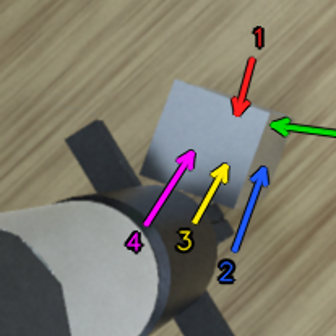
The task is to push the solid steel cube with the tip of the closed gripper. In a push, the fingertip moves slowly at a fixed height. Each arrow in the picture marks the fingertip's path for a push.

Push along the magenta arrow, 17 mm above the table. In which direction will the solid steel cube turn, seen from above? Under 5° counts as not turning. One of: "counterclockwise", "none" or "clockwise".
clockwise
